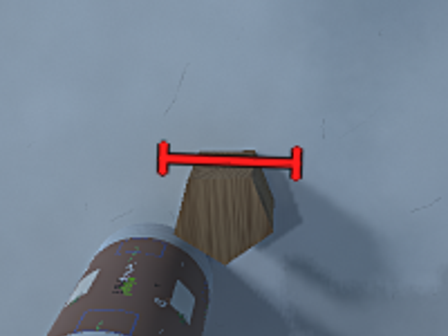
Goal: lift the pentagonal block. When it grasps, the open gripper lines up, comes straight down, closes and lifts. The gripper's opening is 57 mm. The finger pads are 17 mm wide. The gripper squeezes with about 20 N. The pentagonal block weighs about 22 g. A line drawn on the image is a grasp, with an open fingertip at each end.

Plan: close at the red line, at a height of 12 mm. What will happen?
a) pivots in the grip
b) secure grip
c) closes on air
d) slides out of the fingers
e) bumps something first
b
